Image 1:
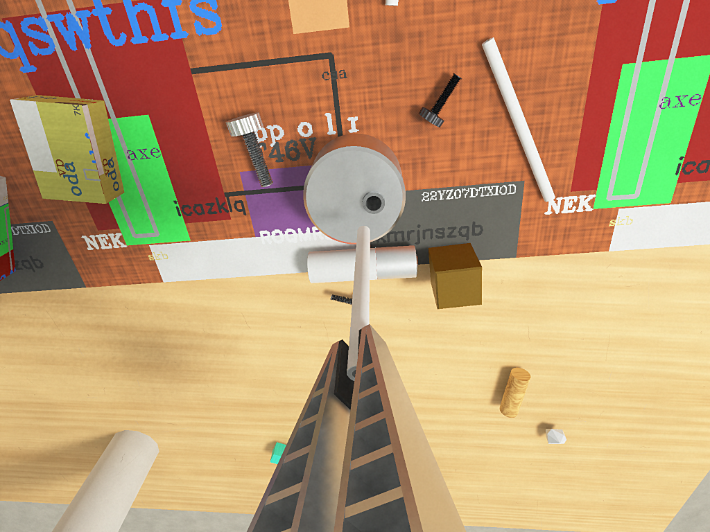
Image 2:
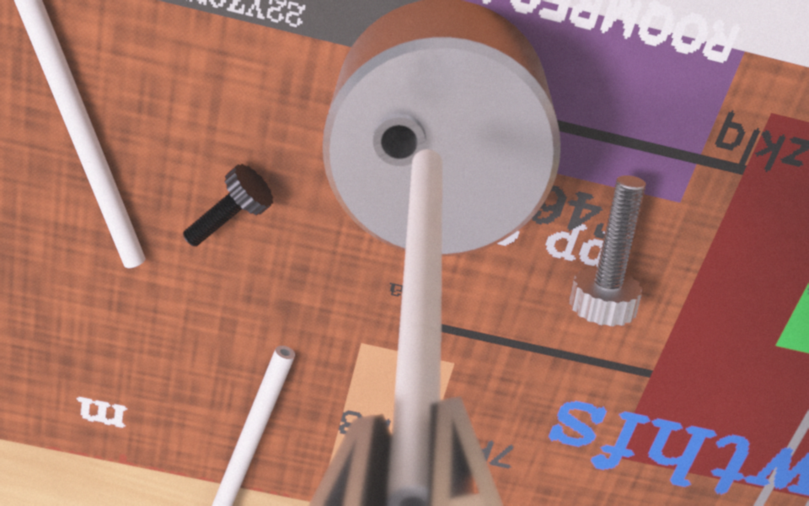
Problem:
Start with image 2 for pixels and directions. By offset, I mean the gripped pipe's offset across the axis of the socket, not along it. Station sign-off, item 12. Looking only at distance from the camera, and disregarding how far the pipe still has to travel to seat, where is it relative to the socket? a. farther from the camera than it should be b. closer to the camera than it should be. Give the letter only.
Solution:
b

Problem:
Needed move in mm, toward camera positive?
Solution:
-5.1 mm

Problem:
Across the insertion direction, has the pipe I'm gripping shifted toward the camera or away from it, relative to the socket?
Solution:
It has shifted toward the camera.

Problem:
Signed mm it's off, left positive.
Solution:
-6.5 mm
